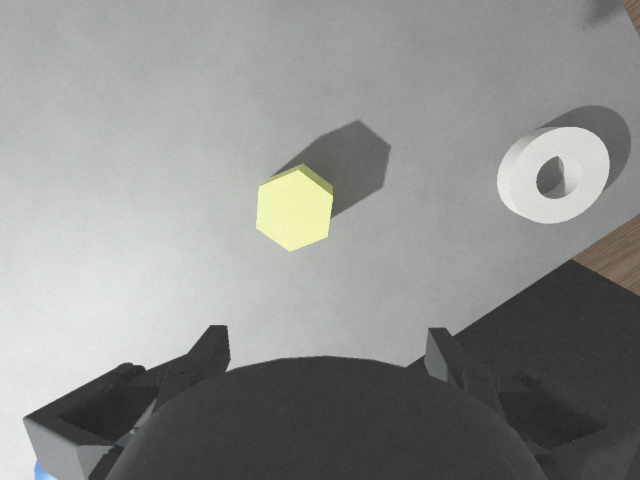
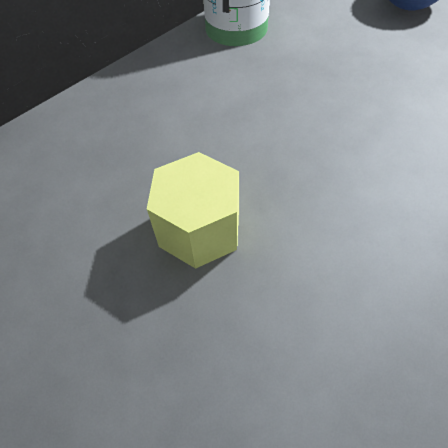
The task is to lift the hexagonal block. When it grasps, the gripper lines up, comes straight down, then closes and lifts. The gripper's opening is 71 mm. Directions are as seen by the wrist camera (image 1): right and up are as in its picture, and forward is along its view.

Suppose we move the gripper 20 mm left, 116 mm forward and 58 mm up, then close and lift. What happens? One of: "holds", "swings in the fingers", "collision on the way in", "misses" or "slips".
holds
